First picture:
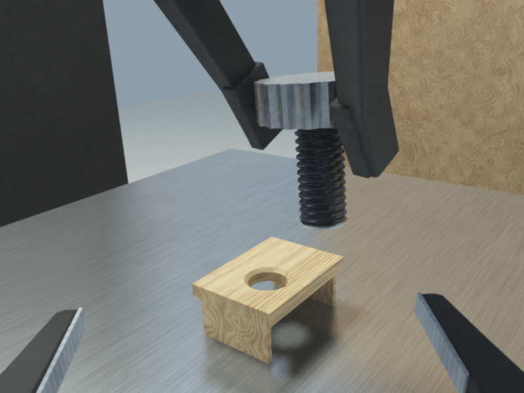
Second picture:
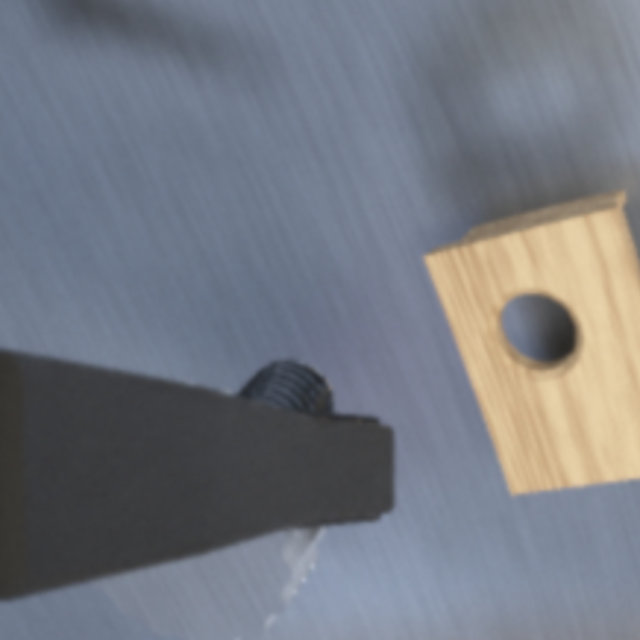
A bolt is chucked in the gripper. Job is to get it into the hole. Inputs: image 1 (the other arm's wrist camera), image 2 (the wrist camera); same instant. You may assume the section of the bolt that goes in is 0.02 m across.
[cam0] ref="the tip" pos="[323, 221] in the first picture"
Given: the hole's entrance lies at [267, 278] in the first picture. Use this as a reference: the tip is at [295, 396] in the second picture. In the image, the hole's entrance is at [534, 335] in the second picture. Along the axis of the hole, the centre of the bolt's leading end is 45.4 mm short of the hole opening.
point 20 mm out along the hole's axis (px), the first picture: [266, 243]
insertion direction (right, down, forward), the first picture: [0.04, 0.93, 0.35]
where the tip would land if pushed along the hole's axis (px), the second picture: [372, 321]
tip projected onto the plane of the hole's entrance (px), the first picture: [323, 315]
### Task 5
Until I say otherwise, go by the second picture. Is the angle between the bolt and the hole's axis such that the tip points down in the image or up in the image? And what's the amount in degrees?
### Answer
down, 1°
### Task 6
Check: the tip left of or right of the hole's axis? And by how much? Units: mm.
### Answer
left, 42 mm
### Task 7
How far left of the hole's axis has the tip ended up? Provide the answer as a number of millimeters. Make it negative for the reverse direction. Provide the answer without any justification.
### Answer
42
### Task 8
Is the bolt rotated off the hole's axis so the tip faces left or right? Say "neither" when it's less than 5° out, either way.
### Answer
neither
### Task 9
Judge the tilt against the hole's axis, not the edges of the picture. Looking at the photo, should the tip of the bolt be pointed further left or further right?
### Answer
It should be pointed further right.
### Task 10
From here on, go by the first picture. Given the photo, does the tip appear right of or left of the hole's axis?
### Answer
right
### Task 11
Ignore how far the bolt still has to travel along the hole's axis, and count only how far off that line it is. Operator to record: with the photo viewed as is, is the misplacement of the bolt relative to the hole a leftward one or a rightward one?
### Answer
Rightward
